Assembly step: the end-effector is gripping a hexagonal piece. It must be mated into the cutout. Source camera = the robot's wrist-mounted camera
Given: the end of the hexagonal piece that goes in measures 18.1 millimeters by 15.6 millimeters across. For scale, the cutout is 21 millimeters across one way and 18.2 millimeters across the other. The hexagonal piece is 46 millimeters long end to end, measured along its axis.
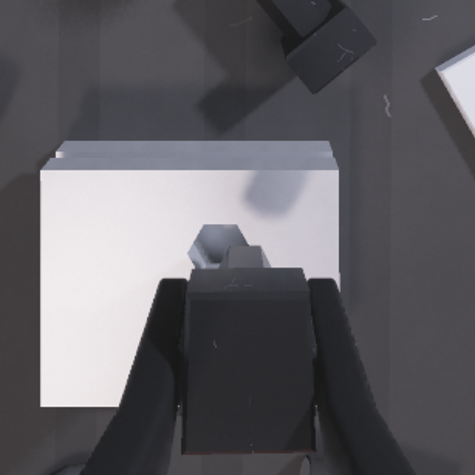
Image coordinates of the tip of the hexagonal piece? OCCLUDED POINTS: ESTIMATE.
[245, 276]
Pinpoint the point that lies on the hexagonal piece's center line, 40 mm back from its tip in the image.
[247, 353]
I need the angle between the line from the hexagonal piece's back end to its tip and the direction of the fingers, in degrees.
18°
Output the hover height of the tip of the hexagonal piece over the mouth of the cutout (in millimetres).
13.0 mm
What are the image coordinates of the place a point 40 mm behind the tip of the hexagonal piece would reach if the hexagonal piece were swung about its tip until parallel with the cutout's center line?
[244, 426]
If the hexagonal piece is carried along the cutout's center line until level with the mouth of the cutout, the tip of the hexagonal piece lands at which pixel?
[245, 244]
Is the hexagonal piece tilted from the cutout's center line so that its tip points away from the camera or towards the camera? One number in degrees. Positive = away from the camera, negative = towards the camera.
18
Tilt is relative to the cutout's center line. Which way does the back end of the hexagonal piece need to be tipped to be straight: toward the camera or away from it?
The back end needs to be tipped away from the camera.
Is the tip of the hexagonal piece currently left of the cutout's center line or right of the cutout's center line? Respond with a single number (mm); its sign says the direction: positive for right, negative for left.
7.7
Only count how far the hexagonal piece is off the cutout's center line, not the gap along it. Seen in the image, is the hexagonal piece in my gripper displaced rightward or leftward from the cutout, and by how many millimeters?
Rightward, 7.7 mm
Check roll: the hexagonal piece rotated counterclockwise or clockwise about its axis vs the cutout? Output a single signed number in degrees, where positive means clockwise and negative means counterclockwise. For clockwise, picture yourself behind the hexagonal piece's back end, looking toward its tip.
0
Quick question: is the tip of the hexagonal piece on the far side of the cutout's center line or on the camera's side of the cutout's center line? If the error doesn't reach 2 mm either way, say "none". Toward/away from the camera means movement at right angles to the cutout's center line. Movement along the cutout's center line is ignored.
Camera's side
